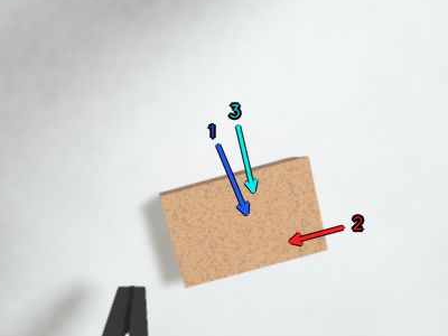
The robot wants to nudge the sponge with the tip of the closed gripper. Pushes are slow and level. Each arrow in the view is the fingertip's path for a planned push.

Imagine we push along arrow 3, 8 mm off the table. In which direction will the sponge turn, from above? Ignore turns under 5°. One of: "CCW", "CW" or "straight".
CW
